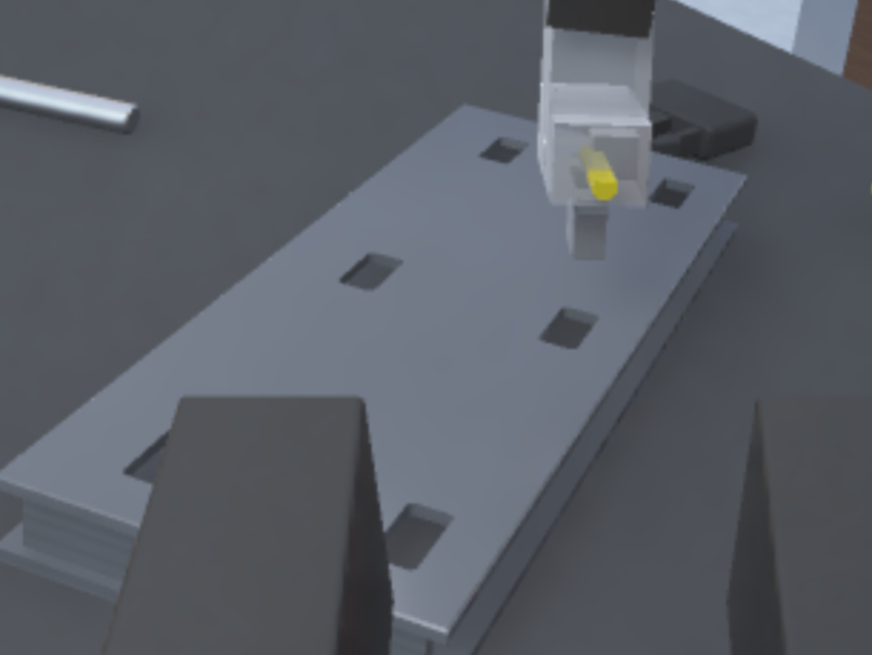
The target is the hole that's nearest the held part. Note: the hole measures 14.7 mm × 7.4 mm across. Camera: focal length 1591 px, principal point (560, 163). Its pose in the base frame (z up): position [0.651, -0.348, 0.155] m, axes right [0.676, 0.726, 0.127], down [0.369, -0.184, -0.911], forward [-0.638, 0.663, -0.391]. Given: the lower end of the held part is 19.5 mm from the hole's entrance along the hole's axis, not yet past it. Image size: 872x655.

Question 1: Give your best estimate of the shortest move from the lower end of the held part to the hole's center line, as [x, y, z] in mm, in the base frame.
[-5.3, 4.8, 0.0]
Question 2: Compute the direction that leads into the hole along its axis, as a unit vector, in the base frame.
[0.00, 0.00, -1.00]
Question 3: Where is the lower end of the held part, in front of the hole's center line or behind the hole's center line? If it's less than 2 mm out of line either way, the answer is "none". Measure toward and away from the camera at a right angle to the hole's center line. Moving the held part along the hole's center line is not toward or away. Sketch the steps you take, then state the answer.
Tip at (584, 249), hole at (569, 327)
Gap along the axis ≈ 19.5 mm
Pushed straight in, it lands at (570, 347)
Its miss has a component of 19.4 px toward the viewer
Scale that way ≈ 2.73 px/mm
Offset = 19.4 / 2.73 = 7.1 mm
Final answer: In front
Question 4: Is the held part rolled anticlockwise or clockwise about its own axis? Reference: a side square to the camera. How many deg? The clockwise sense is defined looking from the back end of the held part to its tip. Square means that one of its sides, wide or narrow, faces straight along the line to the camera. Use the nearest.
Anticlockwise, 6°
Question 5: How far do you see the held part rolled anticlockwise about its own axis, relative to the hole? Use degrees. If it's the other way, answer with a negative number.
+23
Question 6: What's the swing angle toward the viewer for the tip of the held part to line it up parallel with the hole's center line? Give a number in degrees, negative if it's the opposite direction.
-10
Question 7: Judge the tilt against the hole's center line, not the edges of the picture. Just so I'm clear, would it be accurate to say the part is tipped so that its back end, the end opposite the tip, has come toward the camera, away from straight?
No
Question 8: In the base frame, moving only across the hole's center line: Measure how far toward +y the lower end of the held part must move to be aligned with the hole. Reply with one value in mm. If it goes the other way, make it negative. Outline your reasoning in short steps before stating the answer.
Move to the right ≈ -0.7 mm, along [0.74, 0.68, 0.00]
Move away from the viewer ≈ 7.1 mm, along [-0.68, 0.74, 0.00]
y: -0.7 × 0.68 + 7.1 × 0.74 = 4.8 mm
Final answer: +4.8
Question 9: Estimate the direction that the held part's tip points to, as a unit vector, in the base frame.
[0.18, -0.06, -0.98]
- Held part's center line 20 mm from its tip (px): (591, 136)
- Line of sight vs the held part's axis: 74°
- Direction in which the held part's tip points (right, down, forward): [-0.05, 0.97, 0.23]
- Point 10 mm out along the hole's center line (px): (576, 279)
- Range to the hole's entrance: 29.0 cm
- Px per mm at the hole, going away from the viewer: 2.7
